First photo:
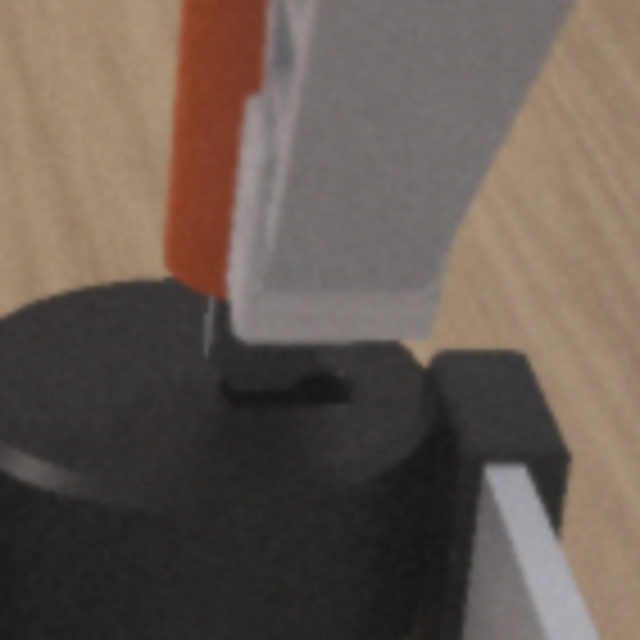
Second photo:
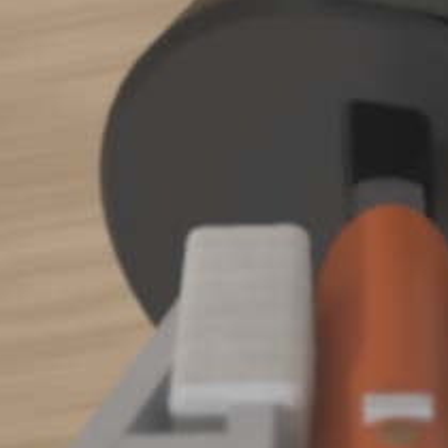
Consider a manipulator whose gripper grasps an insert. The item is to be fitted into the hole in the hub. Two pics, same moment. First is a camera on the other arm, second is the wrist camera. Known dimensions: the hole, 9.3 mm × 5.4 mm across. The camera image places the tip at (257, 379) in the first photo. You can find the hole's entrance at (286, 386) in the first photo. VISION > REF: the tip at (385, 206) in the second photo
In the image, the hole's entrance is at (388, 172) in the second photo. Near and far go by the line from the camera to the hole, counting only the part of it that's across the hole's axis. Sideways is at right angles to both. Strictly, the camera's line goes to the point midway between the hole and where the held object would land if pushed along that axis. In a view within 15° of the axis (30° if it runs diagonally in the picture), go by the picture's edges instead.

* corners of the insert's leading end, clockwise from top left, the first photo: (229, 367), (284, 369), (286, 391), (230, 389)
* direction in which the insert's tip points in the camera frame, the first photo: [-0.03, 0.67, 0.74]
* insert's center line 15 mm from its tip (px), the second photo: (389, 340)
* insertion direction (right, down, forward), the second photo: [0.35, -0.53, 0.77]
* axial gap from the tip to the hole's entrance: 1 mm
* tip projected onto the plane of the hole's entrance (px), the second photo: (388, 201)
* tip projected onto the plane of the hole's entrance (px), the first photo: (257, 386)
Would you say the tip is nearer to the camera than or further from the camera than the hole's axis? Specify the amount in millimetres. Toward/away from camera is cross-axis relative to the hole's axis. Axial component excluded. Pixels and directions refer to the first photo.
0 mm
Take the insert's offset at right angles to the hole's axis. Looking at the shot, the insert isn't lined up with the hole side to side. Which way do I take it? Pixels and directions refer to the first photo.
Right
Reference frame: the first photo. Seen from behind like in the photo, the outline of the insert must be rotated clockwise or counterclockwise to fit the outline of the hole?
counterclockwise
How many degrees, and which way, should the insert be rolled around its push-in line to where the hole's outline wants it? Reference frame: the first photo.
3° counterclockwise.
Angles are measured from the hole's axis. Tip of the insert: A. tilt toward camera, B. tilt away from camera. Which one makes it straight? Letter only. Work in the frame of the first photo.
A
